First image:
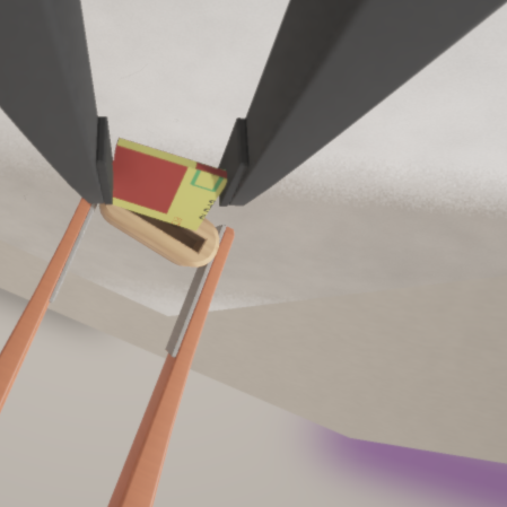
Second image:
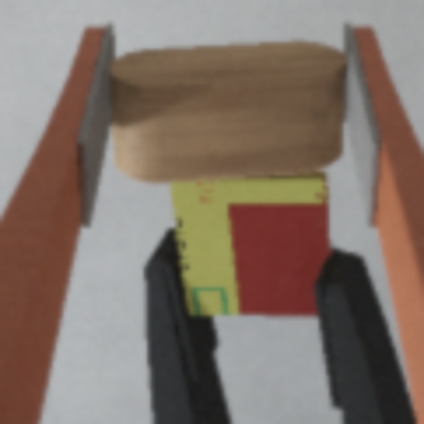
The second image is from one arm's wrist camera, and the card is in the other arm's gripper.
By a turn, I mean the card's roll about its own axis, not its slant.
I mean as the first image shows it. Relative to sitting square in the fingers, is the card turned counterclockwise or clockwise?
Clockwise
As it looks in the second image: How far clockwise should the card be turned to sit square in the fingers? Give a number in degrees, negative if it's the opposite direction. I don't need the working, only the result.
+15
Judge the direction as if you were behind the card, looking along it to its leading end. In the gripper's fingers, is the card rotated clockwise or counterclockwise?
Clockwise
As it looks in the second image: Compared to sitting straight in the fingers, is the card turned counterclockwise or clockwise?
Counterclockwise
